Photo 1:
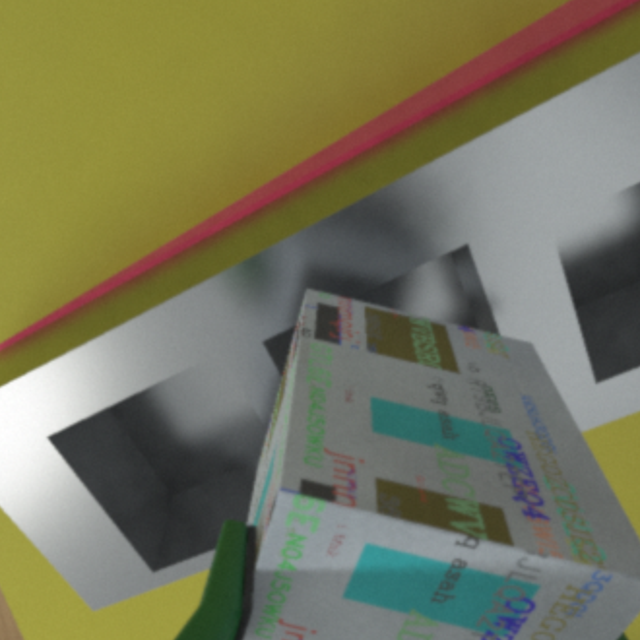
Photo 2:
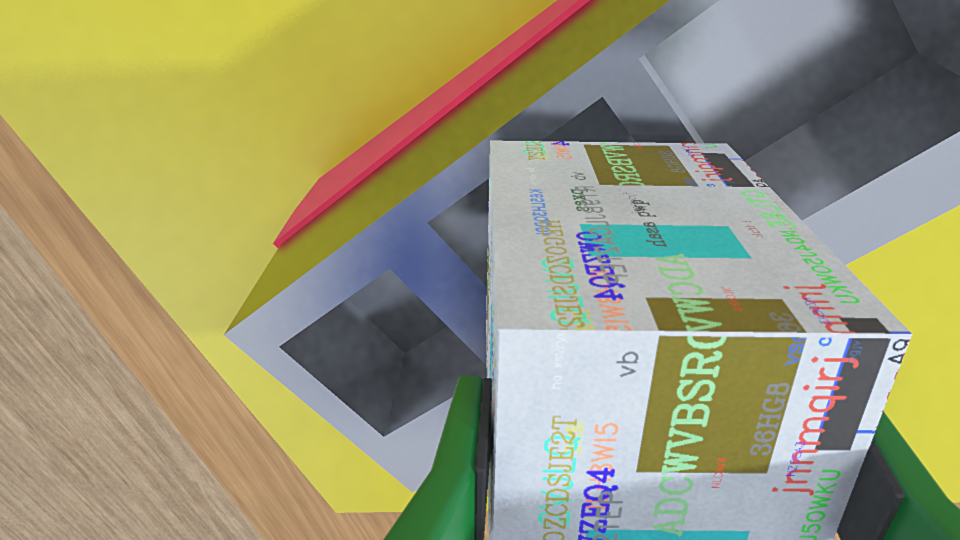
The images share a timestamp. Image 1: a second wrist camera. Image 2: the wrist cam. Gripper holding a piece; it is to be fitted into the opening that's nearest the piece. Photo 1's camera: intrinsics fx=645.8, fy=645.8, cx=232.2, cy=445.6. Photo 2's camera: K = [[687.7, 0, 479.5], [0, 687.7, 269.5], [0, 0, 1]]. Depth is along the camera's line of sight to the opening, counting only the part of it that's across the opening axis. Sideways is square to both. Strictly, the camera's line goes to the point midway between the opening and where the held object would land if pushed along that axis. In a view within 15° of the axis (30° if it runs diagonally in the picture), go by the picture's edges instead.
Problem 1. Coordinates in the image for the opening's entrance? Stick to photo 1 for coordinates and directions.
(399, 383)
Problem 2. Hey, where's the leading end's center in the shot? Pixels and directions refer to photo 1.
(381, 410)
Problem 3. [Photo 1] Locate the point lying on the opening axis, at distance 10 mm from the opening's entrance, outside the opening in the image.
(405, 401)
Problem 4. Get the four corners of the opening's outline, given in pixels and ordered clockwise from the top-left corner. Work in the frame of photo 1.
(261, 341), (467, 243), (531, 423), (345, 493)
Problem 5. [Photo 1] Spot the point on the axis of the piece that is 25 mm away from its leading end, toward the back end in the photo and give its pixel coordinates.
(387, 468)
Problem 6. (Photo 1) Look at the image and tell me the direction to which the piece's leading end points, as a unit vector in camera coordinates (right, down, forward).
[0.14, -0.56, 0.82]
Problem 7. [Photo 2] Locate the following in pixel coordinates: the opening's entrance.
(573, 240)
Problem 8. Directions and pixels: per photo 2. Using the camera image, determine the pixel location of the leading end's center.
(597, 247)
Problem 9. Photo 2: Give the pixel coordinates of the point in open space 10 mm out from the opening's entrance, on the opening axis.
(575, 260)
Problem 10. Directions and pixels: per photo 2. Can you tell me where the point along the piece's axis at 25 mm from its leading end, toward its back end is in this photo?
(614, 301)
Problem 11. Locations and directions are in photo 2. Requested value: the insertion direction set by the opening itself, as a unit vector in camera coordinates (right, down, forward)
[0.07, -0.53, 0.85]
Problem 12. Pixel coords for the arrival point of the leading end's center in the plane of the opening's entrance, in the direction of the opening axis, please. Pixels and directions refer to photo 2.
(594, 227)
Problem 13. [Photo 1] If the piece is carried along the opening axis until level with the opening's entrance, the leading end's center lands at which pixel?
(377, 392)
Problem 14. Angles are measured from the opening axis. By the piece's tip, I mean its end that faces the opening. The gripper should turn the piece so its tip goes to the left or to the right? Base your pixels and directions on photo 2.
So the tip goes to the right.
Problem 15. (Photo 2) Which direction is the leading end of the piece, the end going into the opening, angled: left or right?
left
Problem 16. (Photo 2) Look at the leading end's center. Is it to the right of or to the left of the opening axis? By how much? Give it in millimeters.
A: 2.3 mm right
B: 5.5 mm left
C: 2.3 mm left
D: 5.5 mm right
D
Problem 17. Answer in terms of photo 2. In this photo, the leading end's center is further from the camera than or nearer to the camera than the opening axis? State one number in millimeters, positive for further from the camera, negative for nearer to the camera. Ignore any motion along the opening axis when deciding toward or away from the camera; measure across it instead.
-2.9
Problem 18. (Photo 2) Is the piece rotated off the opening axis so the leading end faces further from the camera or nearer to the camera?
further
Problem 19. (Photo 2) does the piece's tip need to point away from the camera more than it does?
no
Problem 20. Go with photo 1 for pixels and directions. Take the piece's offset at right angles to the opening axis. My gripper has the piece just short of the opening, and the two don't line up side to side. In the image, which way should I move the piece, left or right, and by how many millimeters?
Right, 6.2 mm
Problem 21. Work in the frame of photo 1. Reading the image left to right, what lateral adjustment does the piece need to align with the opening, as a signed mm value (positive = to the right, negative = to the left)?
+6.2 mm
